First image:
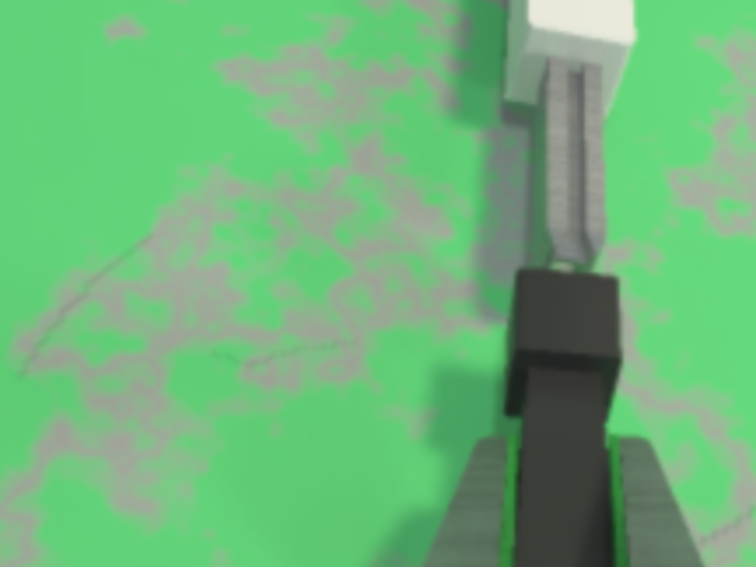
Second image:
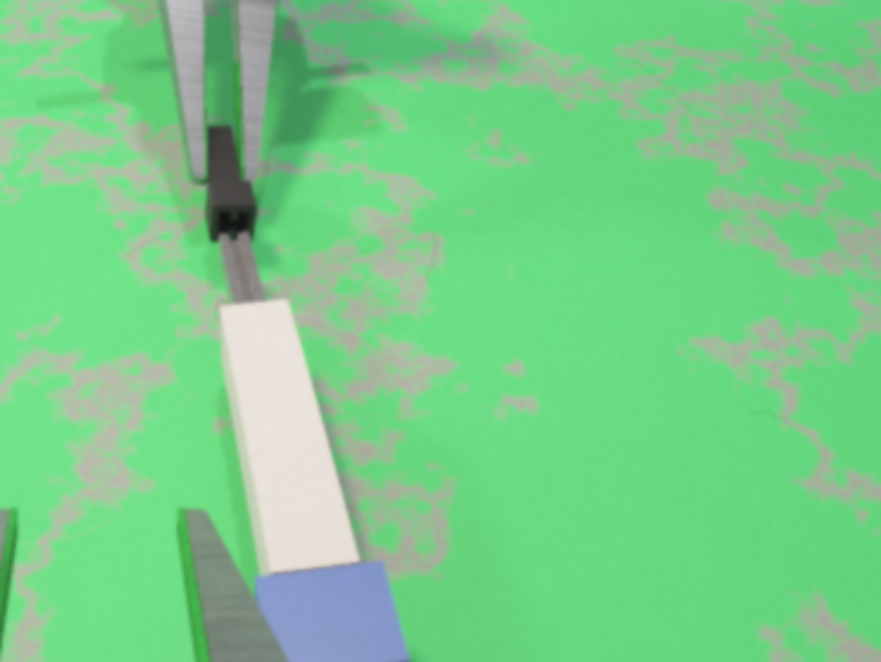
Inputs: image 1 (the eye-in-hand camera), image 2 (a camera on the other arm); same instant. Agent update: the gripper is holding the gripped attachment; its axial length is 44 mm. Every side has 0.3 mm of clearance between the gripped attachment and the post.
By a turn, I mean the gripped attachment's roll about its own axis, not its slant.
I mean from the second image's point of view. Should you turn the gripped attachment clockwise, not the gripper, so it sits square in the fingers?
yes

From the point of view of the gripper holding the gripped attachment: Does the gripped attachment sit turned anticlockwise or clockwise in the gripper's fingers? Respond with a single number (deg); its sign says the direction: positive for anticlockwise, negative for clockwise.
-8
